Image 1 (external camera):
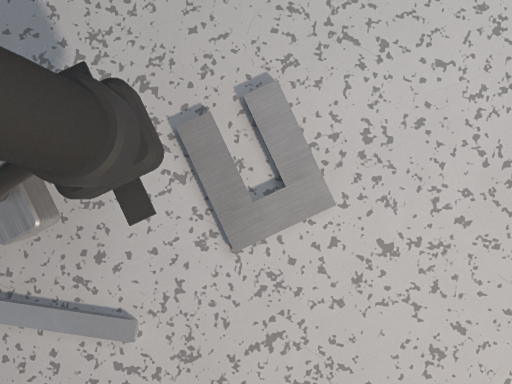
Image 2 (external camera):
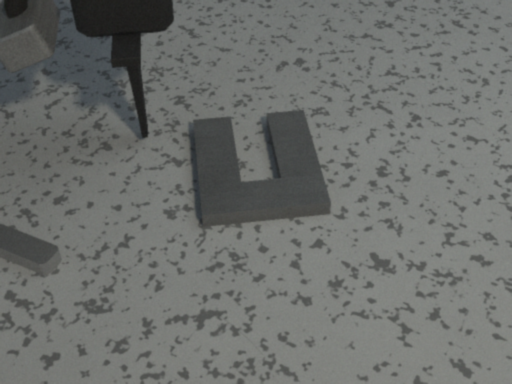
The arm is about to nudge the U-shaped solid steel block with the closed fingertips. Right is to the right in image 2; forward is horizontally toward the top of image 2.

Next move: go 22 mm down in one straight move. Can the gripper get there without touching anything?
No.
